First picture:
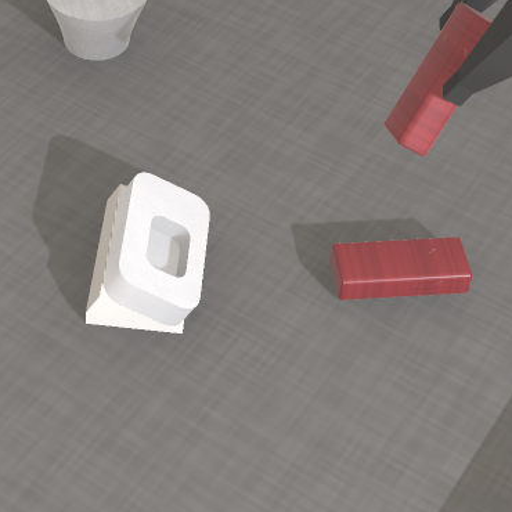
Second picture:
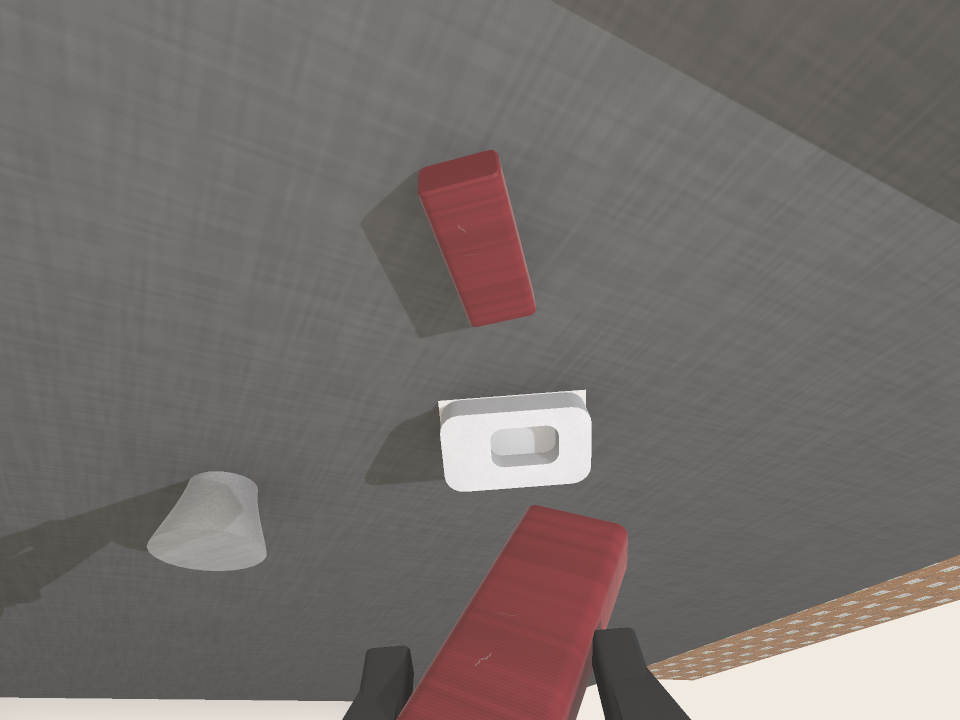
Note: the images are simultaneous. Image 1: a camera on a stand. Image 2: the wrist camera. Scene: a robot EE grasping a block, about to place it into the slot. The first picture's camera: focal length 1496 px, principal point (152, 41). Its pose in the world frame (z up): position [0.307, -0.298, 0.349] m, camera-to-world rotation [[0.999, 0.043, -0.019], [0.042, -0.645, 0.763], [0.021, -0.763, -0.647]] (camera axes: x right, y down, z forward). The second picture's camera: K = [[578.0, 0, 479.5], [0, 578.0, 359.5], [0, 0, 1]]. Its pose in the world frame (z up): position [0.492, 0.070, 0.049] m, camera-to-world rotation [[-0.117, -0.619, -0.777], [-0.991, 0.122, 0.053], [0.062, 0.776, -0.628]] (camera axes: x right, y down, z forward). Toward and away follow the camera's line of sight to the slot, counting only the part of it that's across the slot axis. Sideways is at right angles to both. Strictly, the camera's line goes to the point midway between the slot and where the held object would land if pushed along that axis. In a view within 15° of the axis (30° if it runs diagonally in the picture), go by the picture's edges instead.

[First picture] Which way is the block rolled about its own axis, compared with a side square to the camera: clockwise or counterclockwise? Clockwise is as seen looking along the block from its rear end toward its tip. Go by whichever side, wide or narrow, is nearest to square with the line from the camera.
counterclockwise

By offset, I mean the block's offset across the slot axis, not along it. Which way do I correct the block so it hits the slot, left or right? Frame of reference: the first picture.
left

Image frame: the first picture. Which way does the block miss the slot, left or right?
right

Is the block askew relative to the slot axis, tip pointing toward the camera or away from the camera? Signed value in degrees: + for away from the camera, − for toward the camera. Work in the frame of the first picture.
-25

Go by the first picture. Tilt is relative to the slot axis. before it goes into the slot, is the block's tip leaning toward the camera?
yes
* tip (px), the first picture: (403, 141)
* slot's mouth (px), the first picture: (168, 246)
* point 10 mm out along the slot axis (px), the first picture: (182, 230)
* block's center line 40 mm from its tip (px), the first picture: (467, 38)
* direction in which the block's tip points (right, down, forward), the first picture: [-0.49, 0.85, 0.19]
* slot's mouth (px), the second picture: (524, 446)
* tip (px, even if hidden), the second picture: (576, 535)
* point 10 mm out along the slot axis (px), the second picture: (527, 462)
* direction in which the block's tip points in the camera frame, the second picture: [0.43, -0.37, 0.82]
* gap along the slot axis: 92.8 mm
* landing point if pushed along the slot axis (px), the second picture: (525, 352)
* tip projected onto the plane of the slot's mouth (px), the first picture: (257, 290)
